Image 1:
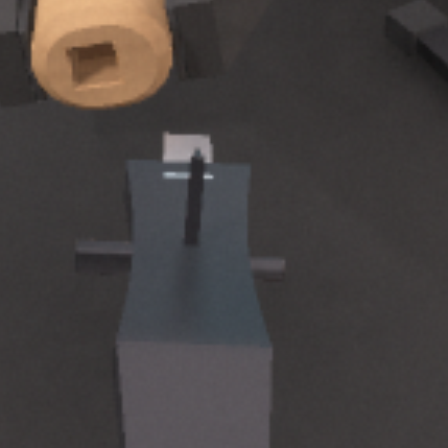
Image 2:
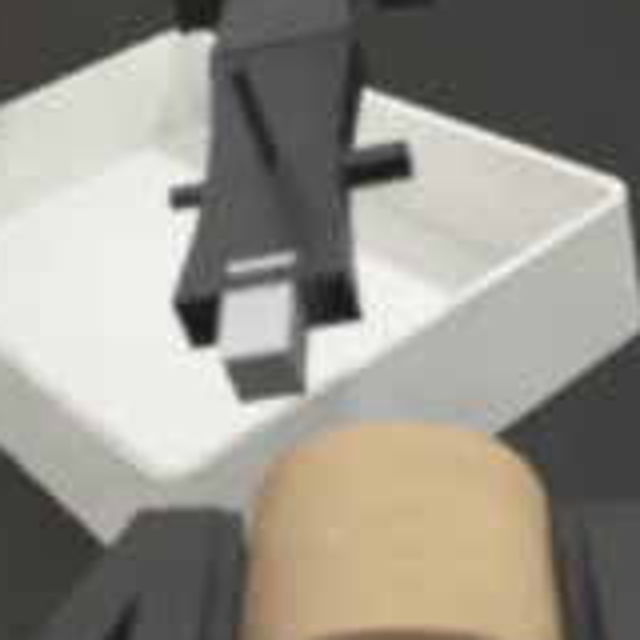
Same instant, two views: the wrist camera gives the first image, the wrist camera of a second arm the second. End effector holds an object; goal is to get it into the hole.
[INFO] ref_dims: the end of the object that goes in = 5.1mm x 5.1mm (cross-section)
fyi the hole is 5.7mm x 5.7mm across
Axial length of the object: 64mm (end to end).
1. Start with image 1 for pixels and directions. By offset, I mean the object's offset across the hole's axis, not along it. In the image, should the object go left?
Yes

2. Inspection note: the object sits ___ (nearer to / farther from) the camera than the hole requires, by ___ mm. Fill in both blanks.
Farther from, 2 mm

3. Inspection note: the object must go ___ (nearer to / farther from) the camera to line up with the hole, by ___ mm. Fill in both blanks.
Nearer to, 2 mm

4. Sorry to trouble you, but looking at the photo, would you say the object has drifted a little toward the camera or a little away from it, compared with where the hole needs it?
away

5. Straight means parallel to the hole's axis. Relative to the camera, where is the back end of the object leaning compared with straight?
Toward the camera

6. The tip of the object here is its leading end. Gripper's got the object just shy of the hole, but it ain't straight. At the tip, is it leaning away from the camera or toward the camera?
Away

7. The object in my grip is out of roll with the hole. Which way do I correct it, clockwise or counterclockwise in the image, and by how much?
Counterclockwise, by 13°.
